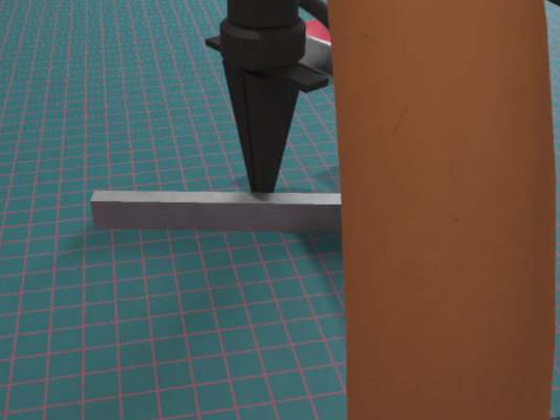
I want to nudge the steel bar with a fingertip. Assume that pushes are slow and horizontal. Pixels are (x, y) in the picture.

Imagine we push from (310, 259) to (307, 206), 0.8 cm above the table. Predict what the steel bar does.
It slides, and turns counterclockwise by about 15° (seen from above).
